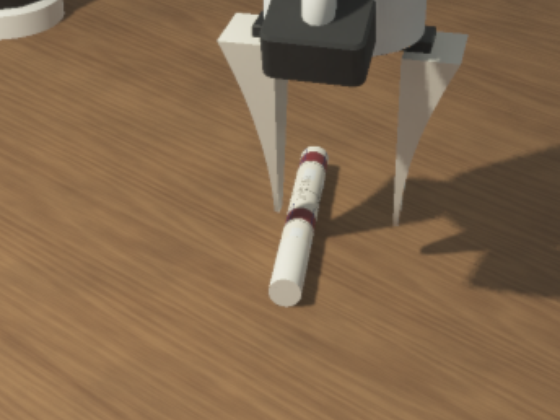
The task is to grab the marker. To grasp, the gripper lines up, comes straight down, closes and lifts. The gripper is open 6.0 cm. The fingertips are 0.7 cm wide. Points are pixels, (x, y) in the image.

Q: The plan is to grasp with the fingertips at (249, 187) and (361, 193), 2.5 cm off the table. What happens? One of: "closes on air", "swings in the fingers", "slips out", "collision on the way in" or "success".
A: closes on air
